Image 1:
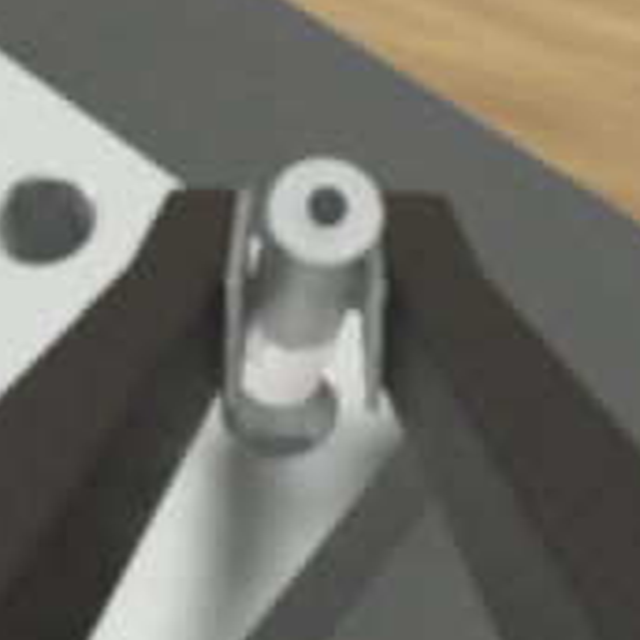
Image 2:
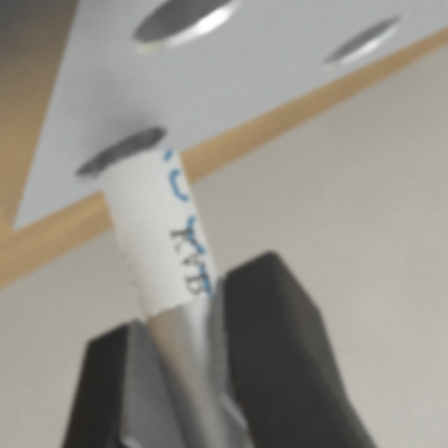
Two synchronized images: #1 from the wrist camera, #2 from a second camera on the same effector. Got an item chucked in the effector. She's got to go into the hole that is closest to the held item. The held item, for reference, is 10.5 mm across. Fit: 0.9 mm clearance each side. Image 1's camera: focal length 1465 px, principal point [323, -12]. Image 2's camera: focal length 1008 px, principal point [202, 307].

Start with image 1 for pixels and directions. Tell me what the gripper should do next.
Swing the item's rear end 8° to the left and 8° further from the camera, pivoting on its leading end. Move the item 0.7 mm to the left and 4.3 mm nearer to the camera. Then slide it straight in.
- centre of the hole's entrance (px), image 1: [279, 401]
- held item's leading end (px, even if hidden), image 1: [279, 361]
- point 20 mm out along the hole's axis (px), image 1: [266, 324]
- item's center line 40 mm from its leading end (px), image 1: [320, 226]
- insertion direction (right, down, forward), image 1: [0.04, 0.62, 0.78]
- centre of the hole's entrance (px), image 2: [119, 155]
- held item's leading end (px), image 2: [137, 162]
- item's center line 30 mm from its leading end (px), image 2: [209, 385]
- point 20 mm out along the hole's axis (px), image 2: [197, 295]
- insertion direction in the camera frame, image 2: [-0.48, -0.87, 0.05]
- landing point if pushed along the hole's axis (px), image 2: [133, 155]
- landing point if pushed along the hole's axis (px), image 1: [280, 365]
